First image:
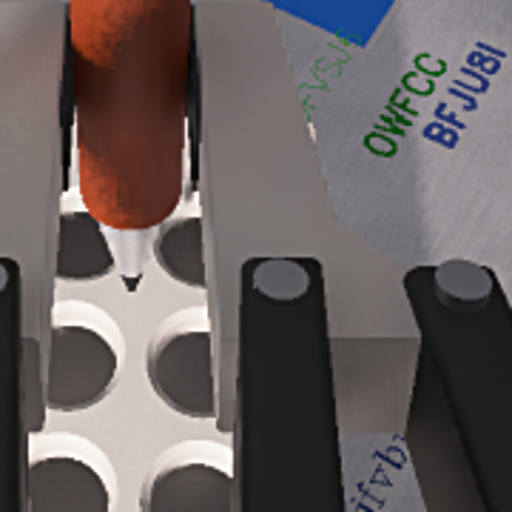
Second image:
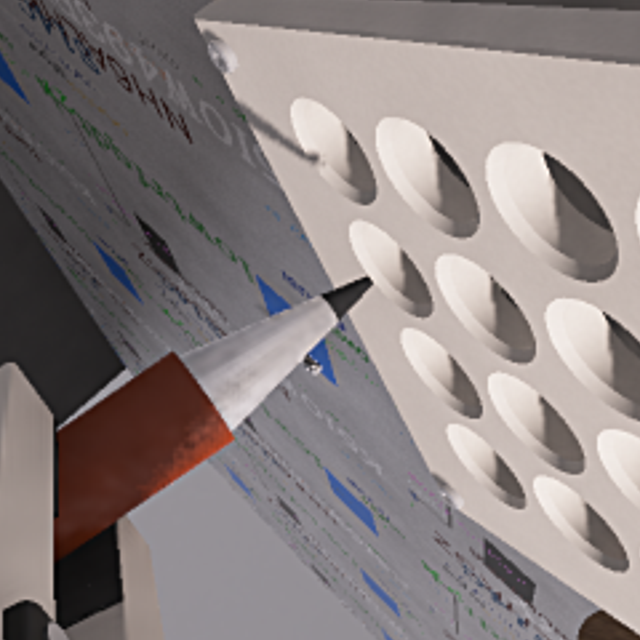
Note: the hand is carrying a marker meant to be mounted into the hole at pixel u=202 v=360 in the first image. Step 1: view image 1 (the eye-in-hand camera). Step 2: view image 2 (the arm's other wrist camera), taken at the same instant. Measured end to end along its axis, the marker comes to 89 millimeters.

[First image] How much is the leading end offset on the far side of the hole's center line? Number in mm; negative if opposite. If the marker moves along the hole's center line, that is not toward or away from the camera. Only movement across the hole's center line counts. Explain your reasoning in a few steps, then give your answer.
The first image: leading end at (131, 288), hole at (202, 360)
The second image: leading end at (370, 280), hole at (425, 178)
Let g be the gap along the axis, d the offset away from the first image's camera, and s the offset to the right in the first image
s ≈ -11.0 mm
In the first image it looks 8.5 mm out along the axis: 0.38 g + 0.92 d + 0.07 s = 8.5
In the second image it looks 12.3 mm out along the axis: 0.92 g + 0.34 d - 0.21 s = 12.3
Solving: g = 8.4 mm, d = 6.6 mm
=> 6.6
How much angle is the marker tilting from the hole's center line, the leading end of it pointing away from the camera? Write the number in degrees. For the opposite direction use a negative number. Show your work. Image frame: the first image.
If it were straight, the marker would be seen about 25° from end-on
It's seen about 31° from end-on
Its tail end leans 31 - 25 = 6° away from the camera, so its leading end points toward the camera
=> -6
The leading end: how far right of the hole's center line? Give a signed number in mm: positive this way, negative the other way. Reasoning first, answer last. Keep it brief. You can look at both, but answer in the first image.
Leading end at (131, 288), hole at (202, 360)
Gap along the axis ≈ 8.4 mm
Pushed straight in, it lands at (131, 312)
Its miss has a component of 73.2 px left
Scale that way ≈ 6.67 px/mm
Offset = 73.2 / 6.67 = 11.0 mm
=> -11.0
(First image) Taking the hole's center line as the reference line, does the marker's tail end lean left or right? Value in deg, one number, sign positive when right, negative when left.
-1
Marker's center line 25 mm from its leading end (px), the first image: (131, 186)
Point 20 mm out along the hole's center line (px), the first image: (208, 302)
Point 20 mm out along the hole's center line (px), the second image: (287, 283)
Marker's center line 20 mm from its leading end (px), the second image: (236, 372)
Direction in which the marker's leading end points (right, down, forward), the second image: [0.82, -0.57, -0.05]
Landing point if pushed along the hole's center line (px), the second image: (423, 239)
